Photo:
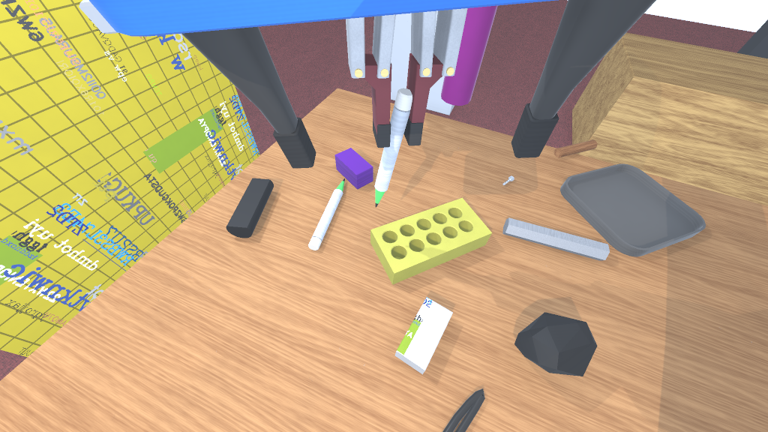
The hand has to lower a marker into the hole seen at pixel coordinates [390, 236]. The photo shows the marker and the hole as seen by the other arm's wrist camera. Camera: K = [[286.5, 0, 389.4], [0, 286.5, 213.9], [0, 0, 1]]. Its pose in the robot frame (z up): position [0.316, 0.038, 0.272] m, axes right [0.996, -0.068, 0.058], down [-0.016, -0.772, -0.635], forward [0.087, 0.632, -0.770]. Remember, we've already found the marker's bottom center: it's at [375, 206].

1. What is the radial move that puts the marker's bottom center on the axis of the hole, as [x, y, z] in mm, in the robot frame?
[15.7, -2.9, 0.0]
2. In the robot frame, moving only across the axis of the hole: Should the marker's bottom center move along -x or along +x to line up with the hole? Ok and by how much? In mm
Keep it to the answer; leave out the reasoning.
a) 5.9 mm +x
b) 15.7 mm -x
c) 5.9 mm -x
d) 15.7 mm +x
d
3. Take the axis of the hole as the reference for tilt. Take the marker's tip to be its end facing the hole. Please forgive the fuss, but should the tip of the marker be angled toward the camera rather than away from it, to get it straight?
No
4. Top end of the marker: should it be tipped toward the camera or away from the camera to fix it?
toward
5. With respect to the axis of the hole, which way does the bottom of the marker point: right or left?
Left
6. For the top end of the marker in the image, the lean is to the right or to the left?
right
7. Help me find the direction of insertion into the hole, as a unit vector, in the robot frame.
[0.00, 0.00, -1.00]
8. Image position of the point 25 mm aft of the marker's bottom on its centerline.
[381, 187]
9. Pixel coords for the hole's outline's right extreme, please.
[397, 236]
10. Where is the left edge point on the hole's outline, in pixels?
[382, 235]
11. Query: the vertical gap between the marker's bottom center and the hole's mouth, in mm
44.3
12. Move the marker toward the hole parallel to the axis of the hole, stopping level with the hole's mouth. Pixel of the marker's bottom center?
[375, 234]
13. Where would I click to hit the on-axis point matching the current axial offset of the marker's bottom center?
[392, 209]
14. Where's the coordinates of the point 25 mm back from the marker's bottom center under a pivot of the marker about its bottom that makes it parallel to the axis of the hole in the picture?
[376, 188]
